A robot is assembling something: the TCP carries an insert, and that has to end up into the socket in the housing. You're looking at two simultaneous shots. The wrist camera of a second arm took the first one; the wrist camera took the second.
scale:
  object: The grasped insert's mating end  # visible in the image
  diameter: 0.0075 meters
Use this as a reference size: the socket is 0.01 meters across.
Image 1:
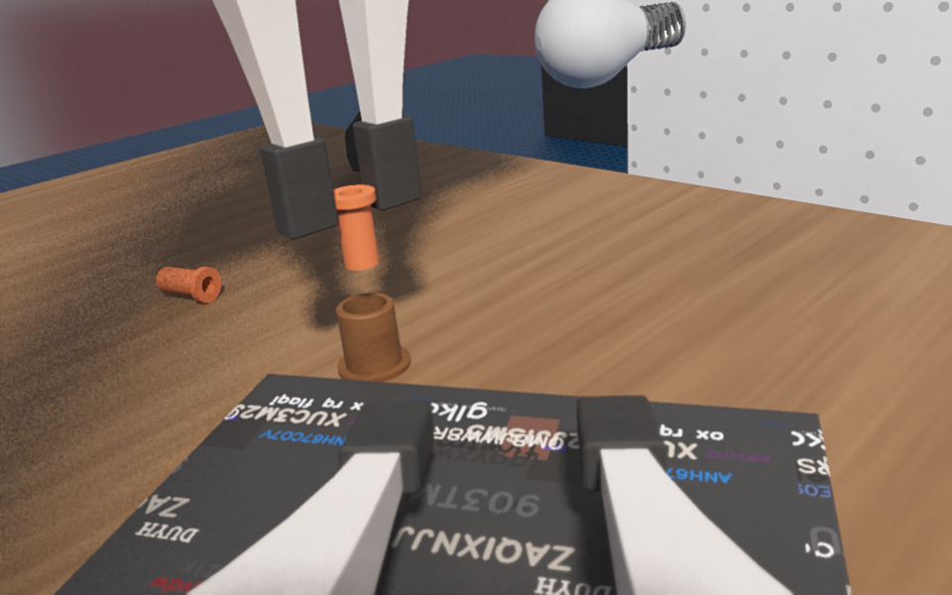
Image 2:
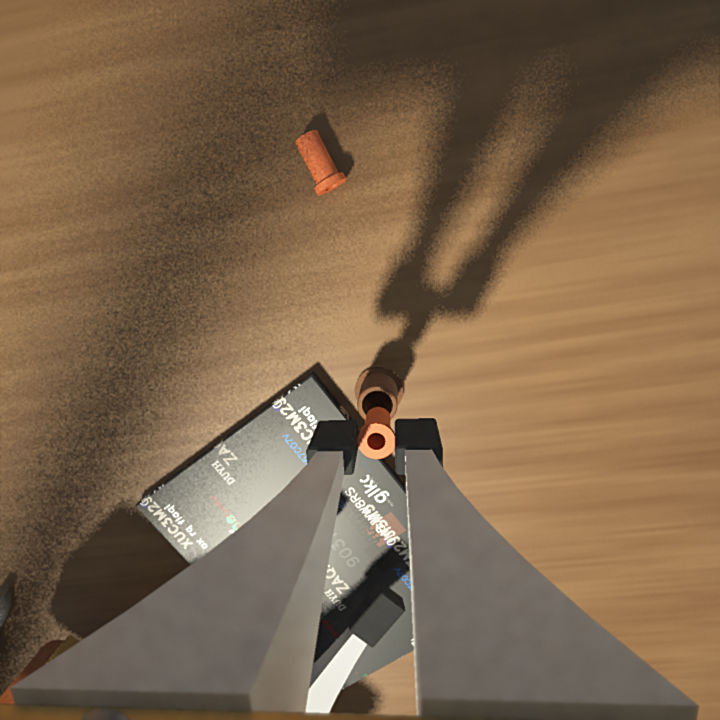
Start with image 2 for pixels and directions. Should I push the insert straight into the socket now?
Yes. It's lined up and straight, so slide it straight in.
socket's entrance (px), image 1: [364, 304]
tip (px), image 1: [362, 263]
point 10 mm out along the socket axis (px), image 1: [357, 263]
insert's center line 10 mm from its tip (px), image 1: [355, 220]
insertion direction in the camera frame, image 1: [0.09, 0.90, 0.42]
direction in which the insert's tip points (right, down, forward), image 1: [0.09, 0.90, 0.42]
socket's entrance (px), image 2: [377, 405]
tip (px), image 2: [378, 418]
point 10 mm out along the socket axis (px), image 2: [376, 416]
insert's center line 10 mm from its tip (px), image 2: [377, 432]
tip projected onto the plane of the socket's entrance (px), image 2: [379, 407]
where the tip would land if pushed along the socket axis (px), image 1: [368, 304]

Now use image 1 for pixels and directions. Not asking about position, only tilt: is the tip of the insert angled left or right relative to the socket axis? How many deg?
0 degrees
